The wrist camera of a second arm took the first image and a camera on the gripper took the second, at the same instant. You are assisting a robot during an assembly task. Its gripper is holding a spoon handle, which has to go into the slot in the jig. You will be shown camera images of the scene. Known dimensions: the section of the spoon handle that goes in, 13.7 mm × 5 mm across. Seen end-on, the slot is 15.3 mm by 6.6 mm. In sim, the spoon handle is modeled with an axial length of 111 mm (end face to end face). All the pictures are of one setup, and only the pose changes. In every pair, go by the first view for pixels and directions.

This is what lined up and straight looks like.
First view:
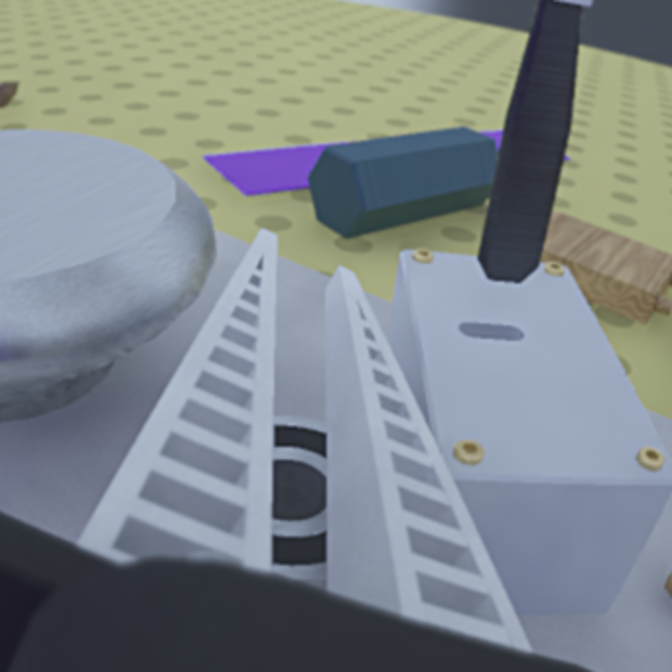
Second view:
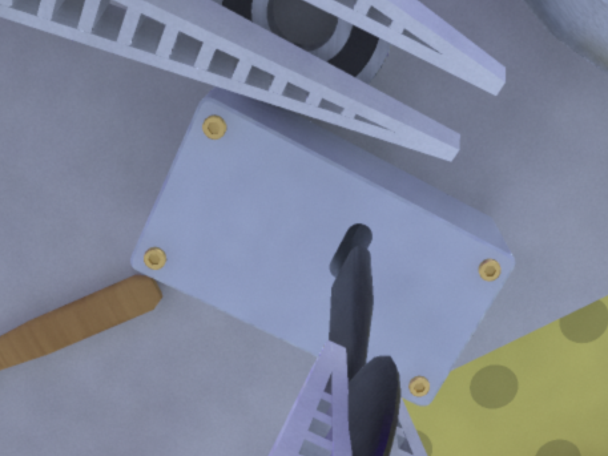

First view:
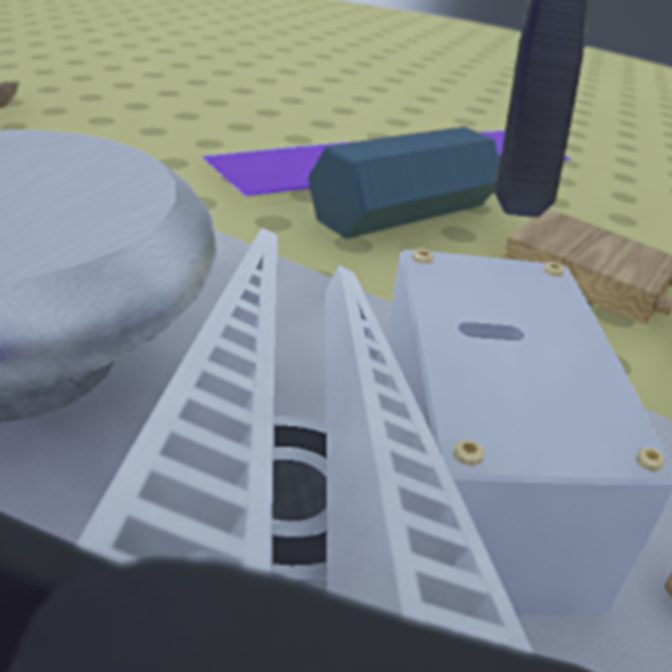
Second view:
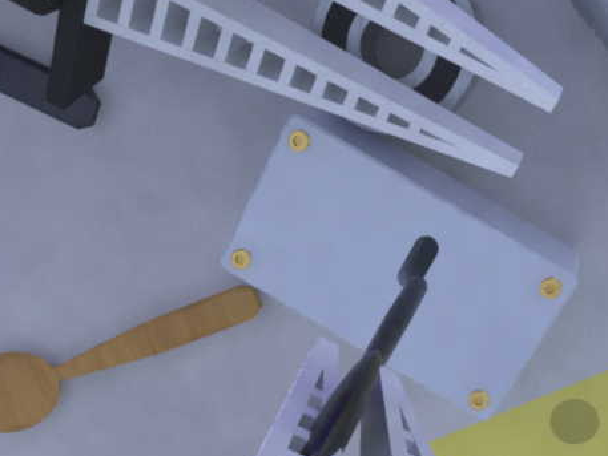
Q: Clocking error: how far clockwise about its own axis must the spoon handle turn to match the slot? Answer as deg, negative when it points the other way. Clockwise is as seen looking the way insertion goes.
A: 0

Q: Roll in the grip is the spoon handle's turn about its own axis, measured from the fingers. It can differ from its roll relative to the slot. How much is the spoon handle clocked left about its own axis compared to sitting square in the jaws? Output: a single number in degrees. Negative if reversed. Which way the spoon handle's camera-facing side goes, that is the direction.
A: 0

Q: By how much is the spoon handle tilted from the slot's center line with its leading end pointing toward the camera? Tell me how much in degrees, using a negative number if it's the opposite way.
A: 2

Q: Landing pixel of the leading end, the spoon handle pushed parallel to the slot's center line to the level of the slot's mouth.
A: x=496, y=322

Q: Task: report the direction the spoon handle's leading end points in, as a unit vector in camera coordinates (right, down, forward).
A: [-0.08, 0.89, 0.45]

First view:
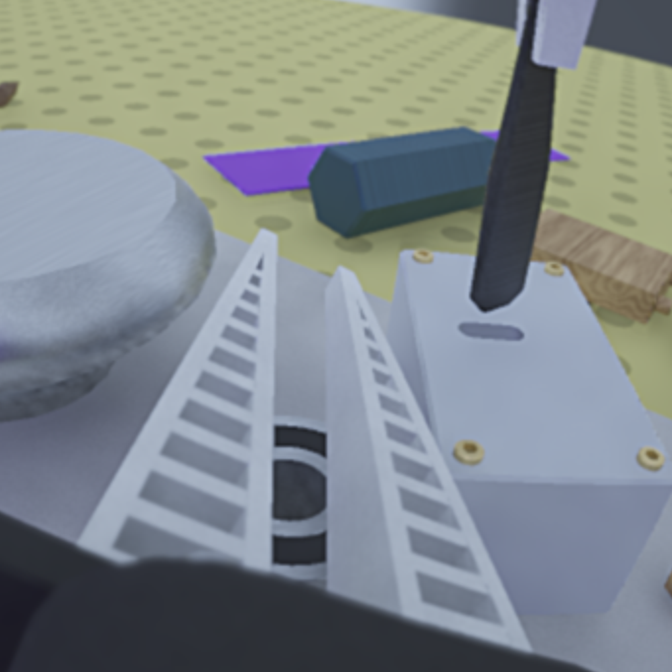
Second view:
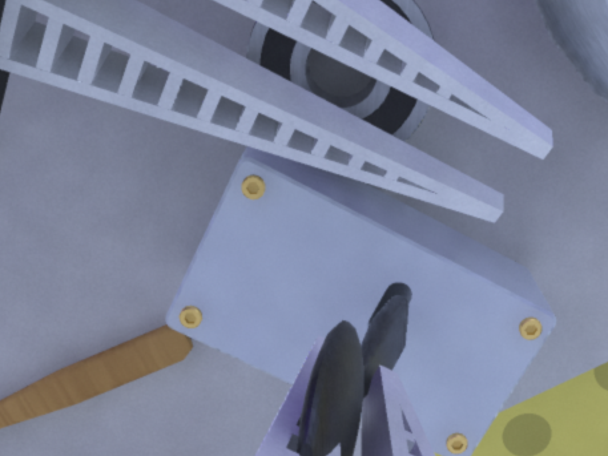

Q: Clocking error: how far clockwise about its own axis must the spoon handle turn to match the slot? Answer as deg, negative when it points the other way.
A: 25

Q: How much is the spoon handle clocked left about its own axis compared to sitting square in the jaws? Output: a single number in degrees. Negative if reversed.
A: -24

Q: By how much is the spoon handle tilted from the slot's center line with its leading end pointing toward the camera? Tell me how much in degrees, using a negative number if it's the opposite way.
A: -14

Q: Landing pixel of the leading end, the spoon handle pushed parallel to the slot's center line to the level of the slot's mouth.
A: x=489, y=326

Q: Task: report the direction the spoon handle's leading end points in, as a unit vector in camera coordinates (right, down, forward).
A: [0.02, 0.75, 0.66]
